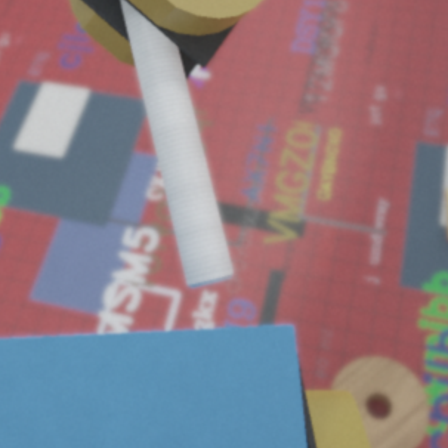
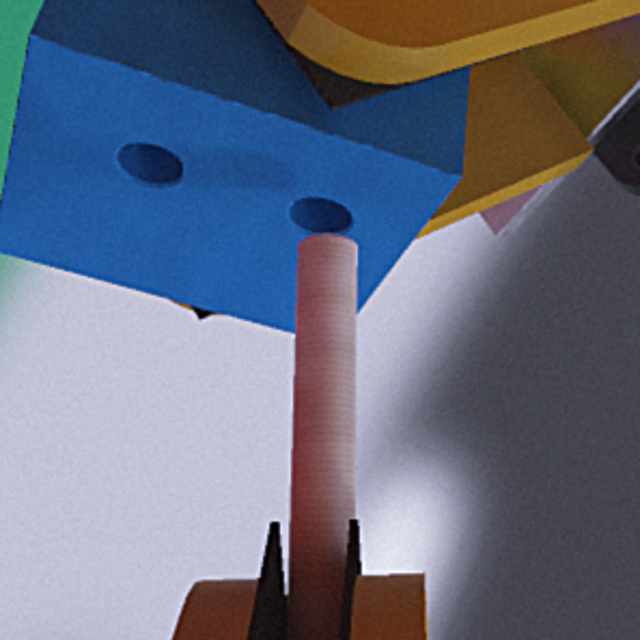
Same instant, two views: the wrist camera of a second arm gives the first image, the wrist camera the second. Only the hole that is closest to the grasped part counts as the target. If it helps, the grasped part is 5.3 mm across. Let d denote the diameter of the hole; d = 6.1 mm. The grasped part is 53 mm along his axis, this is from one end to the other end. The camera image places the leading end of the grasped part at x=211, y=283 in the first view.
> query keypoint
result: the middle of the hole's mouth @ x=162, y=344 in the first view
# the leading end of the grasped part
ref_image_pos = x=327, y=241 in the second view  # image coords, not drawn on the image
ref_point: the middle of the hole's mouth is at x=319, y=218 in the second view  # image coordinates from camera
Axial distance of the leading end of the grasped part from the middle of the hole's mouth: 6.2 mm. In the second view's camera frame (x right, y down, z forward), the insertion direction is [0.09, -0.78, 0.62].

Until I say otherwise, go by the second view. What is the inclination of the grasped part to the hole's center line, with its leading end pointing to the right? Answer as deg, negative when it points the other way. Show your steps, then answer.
Leading end at x=327, y=241
30 mm back along its center line: x=321, y=605
If it were straight, that would be at x=269, y=586
The difference has a component of 56.8 px to the right
At about 13.4 px/mm, that's 56.8 / 13.4 = 4.2 mm
Its tail end leans asin(4.2 / 30) = 8° that way, so its leading end points to the left
Answer: -8
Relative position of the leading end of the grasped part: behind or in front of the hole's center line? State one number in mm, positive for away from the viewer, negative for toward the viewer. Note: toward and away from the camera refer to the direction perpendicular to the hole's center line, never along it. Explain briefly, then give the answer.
The second view: leading end at x=327, y=241, hole at x=319, y=218
The first view: leading end at x=211, y=283, hole at x=162, y=344
Let g be the gap along the axis, d the offset away from the second view's camera, and s the offset to the right in the second view
s ≈ 1.1 mm
In the second view it looks 1.9 mm out along the axis: 0.82 g + 0.57 d = 1.9
In the first view it looks 5.6 mm across the axis (right is positive): -0.97 d + 0.23 s = 5.6
Solving: g = 6.1 mm, d = -5.5 mm
Answer: -5.5
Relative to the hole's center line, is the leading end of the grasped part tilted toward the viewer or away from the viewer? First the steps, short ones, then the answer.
If it were straight, the grasped part would be seen about 56° from end-on
It's seen about 70° from end-on
Its tail end leans 70 - 56 = 14° away from the viewer, so its leading end points toward the viewer
Answer: toward
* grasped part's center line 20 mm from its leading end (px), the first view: x=170, y=112
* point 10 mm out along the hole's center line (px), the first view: x=160, y=251
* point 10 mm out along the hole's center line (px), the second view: x=303, y=307
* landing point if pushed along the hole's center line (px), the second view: x=336, y=186
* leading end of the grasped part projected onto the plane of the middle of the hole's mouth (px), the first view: x=214, y=342
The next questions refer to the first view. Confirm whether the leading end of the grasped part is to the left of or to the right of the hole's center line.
right
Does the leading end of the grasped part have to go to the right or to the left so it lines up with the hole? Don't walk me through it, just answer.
left
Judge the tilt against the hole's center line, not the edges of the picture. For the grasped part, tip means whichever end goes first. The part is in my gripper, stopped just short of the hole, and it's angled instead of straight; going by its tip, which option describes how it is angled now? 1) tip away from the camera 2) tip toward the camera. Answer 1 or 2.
1
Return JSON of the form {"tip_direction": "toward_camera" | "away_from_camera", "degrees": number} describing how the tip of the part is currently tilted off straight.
{"tip_direction": "away_from_camera", "degrees": 12}
